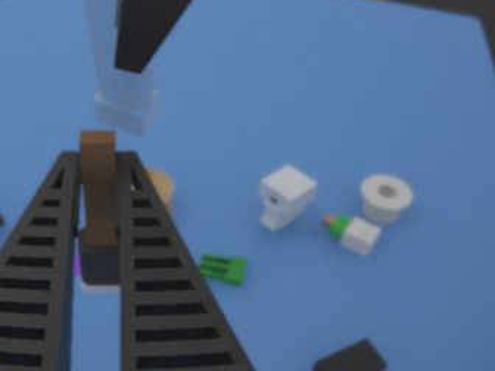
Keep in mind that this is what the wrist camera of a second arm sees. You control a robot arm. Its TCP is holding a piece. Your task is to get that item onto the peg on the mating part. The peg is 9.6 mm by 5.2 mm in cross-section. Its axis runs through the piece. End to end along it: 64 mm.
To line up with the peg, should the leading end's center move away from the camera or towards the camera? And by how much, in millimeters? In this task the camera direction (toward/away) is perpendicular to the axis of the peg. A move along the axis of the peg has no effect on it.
Towards, 6 mm
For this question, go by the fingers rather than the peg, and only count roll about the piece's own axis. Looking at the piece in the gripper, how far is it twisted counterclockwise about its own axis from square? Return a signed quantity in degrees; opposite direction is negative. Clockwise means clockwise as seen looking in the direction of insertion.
-30
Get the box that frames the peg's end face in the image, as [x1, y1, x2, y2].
[78, 130, 115, 143]
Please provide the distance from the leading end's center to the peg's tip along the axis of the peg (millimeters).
1 mm
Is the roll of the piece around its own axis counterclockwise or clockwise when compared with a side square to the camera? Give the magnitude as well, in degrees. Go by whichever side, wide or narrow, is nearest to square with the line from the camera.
Clockwise, 32 deg
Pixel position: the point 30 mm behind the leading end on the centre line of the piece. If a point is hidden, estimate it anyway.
[120, 29]
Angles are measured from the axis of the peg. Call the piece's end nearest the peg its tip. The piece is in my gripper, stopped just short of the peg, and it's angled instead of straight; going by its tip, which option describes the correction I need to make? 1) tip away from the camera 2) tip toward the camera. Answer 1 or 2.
2
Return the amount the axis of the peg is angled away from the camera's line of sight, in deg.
47 deg
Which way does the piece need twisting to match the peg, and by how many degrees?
Counterclockwise, 30°
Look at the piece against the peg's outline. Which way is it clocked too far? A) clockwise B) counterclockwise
A
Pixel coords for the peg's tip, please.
[97, 136]
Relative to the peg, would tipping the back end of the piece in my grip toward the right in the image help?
Yes
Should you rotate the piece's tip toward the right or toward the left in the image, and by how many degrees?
Toward the left, 4°
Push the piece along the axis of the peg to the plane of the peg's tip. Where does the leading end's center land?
[127, 120]
